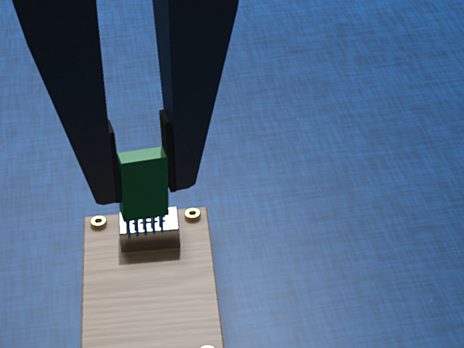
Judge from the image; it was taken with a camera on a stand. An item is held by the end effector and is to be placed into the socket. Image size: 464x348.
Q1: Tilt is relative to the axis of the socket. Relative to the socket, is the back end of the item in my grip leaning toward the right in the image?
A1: Yes

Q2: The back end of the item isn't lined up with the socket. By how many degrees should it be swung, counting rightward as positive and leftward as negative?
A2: -3°

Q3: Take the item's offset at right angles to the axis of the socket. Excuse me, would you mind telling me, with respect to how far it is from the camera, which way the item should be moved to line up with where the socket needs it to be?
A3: Farther from the camera

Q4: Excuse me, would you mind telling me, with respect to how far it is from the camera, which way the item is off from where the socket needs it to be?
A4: Too near the camera

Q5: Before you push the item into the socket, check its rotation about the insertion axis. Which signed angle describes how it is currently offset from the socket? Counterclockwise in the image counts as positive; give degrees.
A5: +11°

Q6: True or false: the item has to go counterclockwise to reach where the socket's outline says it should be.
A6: False.

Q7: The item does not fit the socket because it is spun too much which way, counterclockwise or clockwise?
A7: counterclockwise
